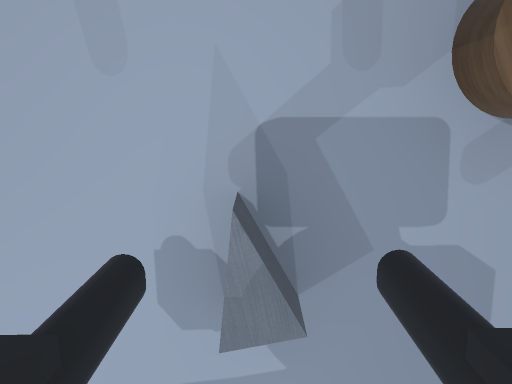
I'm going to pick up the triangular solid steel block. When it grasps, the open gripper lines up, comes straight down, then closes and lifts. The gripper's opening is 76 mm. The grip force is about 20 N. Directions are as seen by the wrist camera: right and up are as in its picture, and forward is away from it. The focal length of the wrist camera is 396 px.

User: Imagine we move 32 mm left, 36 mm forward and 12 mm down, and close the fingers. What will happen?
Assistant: A finger hits the triangular solid steel block on the way in.

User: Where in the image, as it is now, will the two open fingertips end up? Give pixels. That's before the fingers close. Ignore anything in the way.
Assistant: [94, 287] and [273, 285]

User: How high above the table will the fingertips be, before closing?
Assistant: 12 mm
